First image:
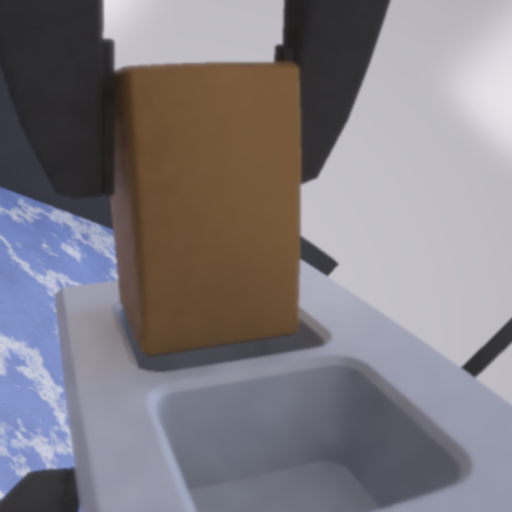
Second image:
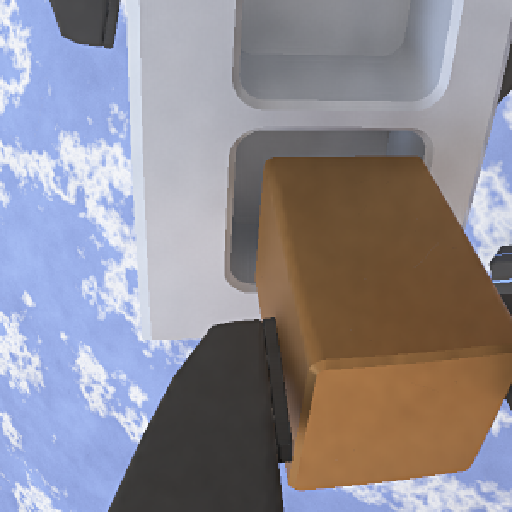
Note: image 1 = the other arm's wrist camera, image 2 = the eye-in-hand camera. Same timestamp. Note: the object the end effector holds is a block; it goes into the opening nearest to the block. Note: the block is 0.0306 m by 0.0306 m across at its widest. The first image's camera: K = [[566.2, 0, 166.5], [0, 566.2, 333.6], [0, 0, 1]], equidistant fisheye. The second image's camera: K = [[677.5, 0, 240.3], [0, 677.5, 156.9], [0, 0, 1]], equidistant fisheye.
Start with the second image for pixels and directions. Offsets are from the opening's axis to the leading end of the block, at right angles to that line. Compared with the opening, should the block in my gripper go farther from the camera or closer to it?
It should go closer to the camera.

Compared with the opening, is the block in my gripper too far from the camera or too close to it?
It's too far from the camera.

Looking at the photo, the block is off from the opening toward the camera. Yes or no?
No

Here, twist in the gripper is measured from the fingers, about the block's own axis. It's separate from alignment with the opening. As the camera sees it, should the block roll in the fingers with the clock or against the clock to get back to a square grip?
against the clock

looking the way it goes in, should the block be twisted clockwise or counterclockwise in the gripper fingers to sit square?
counterclockwise

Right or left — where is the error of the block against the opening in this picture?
Right

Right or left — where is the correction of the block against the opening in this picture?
Left
